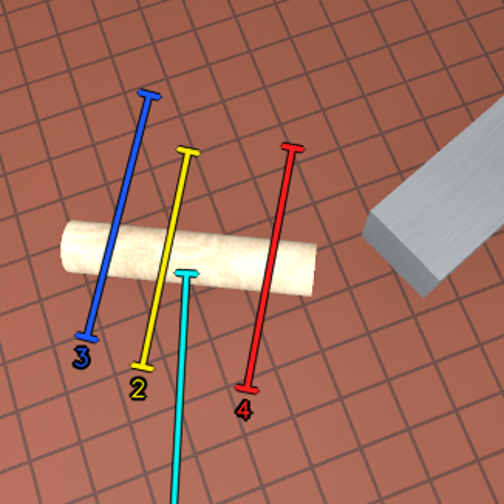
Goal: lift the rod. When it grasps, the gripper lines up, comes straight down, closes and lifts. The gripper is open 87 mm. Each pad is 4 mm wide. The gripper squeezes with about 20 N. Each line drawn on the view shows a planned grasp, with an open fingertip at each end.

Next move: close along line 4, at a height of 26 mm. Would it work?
No
